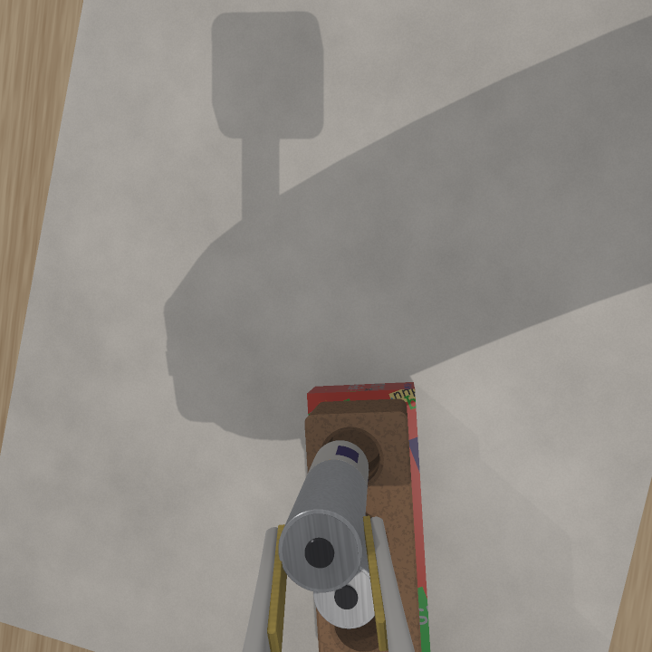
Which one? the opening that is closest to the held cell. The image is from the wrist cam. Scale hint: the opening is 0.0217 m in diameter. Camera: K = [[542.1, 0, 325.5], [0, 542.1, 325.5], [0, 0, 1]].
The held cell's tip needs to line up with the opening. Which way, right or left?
Right
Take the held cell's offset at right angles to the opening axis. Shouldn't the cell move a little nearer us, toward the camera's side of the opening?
Yes
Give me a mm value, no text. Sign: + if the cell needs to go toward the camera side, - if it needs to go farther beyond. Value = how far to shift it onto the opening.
3.3
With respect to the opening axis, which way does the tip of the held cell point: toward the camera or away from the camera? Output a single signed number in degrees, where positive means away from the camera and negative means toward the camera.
0
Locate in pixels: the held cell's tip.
[340, 467]
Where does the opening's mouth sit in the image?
[351, 459]
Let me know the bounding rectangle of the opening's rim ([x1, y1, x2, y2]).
[323, 431, 379, 487]
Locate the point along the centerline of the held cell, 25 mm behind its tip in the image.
[335, 490]
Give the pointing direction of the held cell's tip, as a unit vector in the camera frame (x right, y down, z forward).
[0.10, -0.04, 0.99]
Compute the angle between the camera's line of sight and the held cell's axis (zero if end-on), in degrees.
17
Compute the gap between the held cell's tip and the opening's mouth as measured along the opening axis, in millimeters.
4.2
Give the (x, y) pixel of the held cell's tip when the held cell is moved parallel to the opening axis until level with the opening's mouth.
[342, 464]
